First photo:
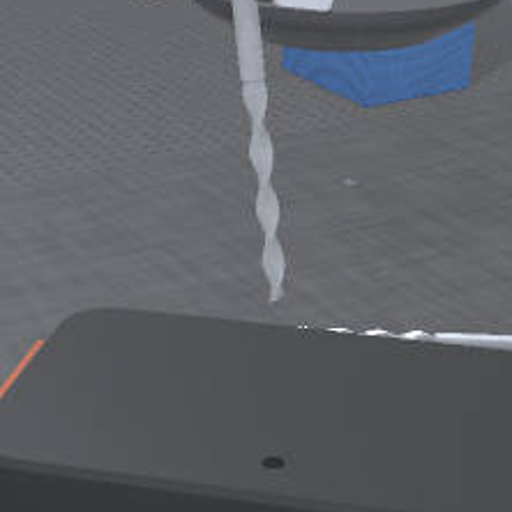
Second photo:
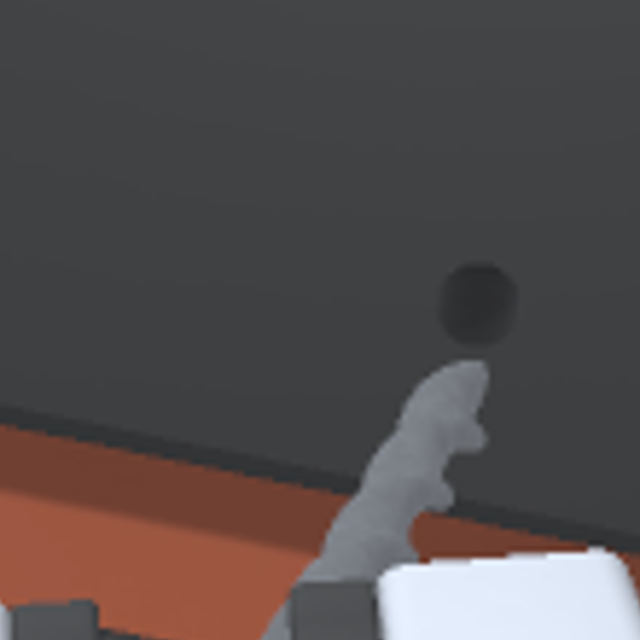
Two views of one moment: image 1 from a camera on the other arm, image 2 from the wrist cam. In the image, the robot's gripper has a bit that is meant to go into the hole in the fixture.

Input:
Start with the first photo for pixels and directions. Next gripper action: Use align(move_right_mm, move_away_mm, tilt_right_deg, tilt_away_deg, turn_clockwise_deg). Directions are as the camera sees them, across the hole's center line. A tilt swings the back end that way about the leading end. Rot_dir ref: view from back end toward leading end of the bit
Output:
align(0.1, -2.5, 7, 1, 0)
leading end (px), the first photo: (276, 296)
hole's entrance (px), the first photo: (273, 462)
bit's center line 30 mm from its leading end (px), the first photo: (253, 81)
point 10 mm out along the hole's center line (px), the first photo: (274, 403)
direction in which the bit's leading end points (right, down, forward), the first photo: [0.12, 0.82, 0.57]
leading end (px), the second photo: (461, 396)
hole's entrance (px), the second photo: (478, 305)
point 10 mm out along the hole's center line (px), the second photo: (472, 362)
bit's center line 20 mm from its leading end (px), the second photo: (372, 549)
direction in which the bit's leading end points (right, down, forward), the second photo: [0.21, -0.34, 0.92]
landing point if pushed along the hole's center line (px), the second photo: (476, 245)
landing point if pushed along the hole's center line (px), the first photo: (272, 453)
